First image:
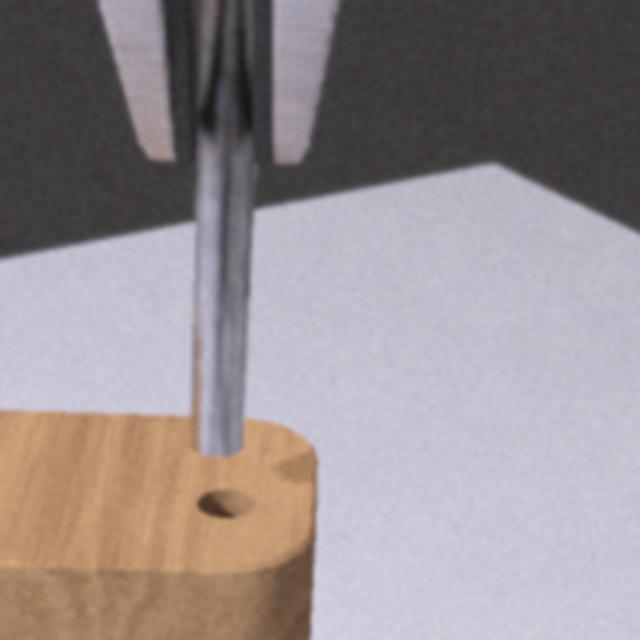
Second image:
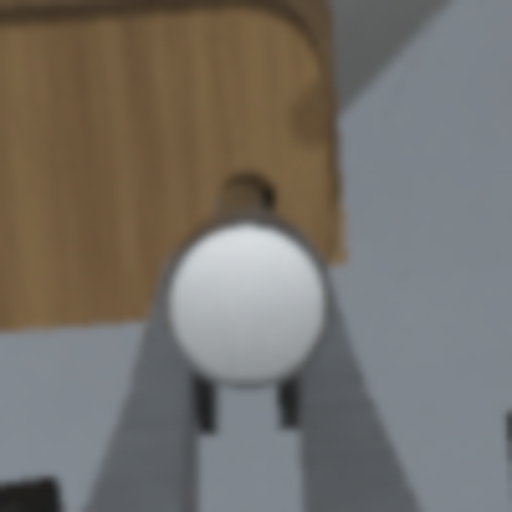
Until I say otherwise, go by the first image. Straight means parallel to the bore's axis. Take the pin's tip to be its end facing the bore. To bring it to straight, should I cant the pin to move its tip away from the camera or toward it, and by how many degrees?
Tip away from the camera, 3°
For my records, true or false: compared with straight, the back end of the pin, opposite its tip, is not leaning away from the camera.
False
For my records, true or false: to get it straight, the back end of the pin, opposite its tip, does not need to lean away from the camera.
True
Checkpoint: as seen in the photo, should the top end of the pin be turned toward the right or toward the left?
left
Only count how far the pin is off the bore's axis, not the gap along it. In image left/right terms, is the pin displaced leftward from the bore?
Yes
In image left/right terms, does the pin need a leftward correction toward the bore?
No
